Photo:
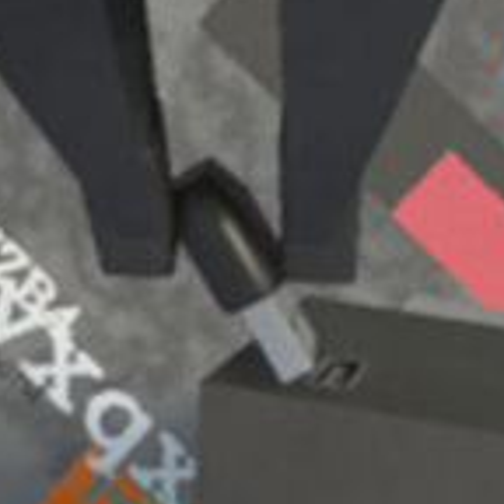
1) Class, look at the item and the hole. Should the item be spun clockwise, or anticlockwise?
clockwise

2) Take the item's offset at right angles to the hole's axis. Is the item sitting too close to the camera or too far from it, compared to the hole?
Too close

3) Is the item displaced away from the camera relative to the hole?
No

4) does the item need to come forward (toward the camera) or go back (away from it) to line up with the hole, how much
back, 7.6 mm

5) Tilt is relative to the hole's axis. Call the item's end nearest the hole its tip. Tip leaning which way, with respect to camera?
Away from the camera.

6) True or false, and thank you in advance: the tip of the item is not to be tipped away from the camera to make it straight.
True

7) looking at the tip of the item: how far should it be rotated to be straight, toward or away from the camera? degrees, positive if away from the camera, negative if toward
-5°

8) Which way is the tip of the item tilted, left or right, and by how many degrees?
Right, 33 degrees

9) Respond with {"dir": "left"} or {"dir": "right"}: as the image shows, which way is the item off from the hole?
{"dir": "left"}
